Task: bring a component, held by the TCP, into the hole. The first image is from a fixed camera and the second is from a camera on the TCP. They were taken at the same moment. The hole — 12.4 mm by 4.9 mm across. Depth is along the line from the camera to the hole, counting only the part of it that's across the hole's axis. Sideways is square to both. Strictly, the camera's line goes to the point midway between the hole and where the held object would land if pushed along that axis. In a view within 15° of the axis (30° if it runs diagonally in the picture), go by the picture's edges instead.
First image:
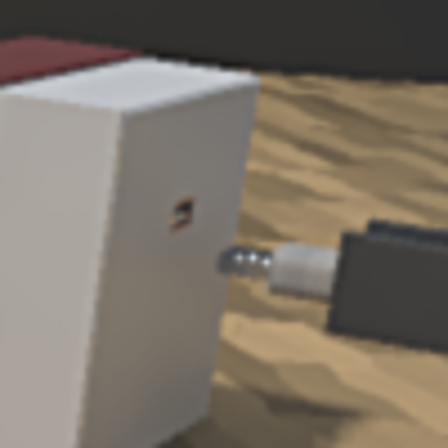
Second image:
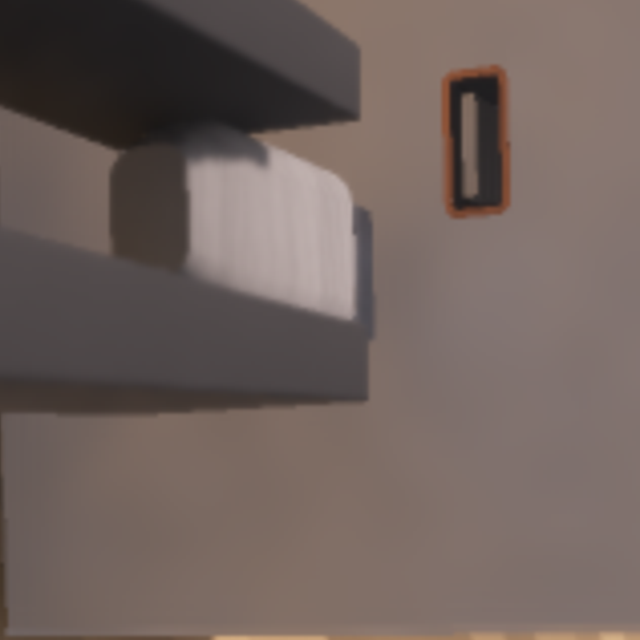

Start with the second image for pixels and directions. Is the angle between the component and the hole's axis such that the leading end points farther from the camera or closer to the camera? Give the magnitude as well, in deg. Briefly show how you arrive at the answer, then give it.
Leading end at (351, 277)
30 mm back along its center line: (209, 231)
If it were straight, that would be at (209, 231)
The difference has a component of 0.0 px farther from the camera
At about 11.58 px/mm, that's 0.0 / 11.58 = 0.0 mm
Its tail end leans asin(0.0 / 30) = 0° that way
Answer: 0°
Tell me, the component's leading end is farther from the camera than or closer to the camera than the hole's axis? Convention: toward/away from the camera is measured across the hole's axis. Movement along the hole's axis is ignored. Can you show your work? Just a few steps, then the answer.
The second image: leading end at (351, 277), hole at (475, 142)
The first image: leading end at (225, 259), hole at (182, 214)
Let g be the gap along the axis, d the offset away from the second image's camera, and s the offset downward in the second image
s ≈ 15.9 mm
In the second image it looks 3.3 mm out along the axis: 0.35 g + 0.93 d - 0.12 s = 3.3
In the first image it looks 10.9 mm out along the axis: 0.96 g - 0.09 d + 0.26 s = 10.9
Solving: g = 7.3 mm, d = 2.8 mm
Answer: Farther
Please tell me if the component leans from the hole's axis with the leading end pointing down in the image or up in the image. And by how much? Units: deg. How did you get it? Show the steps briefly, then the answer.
Leading end at (351, 277)
30 mm back along its center line: (209, 231)
If it were straight, that would be at (209, 231)
The difference has a component of 0.0 px down in the image
At about 13.02 px/mm, that's 0.0 / 13.02 = 0.0 mm
Its tail end leans asin(0.0 / 30) = 0° that way
Answer: 0°
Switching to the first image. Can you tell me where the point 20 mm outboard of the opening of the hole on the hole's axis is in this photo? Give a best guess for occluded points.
(272, 229)
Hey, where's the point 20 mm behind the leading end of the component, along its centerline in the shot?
(313, 274)
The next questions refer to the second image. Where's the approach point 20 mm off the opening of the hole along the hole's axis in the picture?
(403, 98)
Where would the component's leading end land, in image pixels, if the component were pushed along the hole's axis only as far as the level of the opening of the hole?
(378, 286)
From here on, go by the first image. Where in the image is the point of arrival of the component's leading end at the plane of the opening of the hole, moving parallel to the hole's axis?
(193, 253)
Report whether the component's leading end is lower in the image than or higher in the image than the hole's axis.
Lower
